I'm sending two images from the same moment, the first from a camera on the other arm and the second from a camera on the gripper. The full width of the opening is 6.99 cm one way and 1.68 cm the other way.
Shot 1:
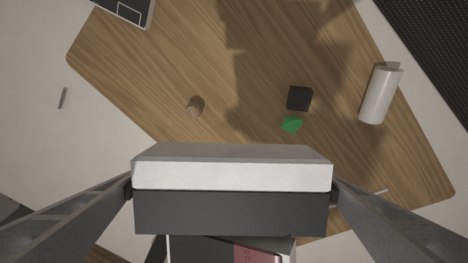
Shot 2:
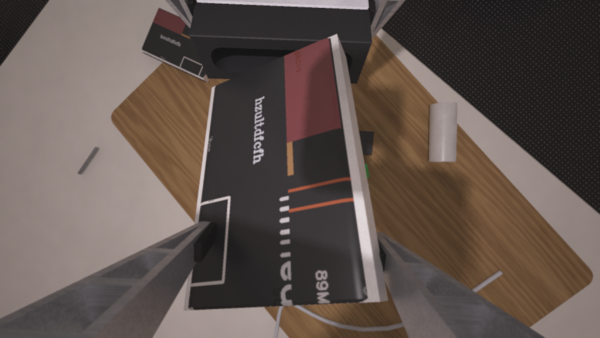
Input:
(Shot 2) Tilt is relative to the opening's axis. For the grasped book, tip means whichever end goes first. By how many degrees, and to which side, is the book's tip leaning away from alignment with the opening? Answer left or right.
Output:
2.8 degrees, left
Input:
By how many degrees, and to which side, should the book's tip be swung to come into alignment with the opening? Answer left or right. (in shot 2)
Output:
2.8 degrees, right
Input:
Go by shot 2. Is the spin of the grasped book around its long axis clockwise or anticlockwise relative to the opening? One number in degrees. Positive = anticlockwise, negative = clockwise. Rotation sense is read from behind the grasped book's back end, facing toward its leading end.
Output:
27.1
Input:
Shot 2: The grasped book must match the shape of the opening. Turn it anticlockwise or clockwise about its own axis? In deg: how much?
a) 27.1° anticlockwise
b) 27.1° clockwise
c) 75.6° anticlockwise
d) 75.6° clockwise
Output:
b
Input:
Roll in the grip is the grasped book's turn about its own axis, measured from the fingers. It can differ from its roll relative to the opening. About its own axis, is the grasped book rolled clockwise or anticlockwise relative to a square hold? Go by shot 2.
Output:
Anticlockwise
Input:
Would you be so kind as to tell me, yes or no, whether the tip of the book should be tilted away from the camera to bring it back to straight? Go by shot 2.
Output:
No
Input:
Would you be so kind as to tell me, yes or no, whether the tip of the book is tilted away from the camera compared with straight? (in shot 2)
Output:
Yes
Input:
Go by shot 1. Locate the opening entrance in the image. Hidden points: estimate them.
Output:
[231, 216]
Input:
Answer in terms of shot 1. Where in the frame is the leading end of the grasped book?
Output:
[223, 229]
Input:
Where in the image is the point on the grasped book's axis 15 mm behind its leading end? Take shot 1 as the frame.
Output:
[225, 258]
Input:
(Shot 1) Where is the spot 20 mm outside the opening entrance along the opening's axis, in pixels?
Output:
[230, 252]
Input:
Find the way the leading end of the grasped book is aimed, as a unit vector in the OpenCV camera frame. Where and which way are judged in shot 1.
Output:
[-0.04, -1.00, -0.06]
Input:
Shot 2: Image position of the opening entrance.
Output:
[282, 62]
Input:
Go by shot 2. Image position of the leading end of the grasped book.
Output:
[274, 73]
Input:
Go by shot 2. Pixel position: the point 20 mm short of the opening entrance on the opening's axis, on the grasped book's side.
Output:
[280, 96]
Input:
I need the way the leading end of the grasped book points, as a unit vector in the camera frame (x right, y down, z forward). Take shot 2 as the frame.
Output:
[-0.05, -0.90, 0.44]
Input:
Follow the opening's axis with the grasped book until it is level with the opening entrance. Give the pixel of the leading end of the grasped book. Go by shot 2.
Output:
[275, 61]
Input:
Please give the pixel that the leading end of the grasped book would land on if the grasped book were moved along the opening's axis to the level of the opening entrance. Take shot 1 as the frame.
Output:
[224, 217]
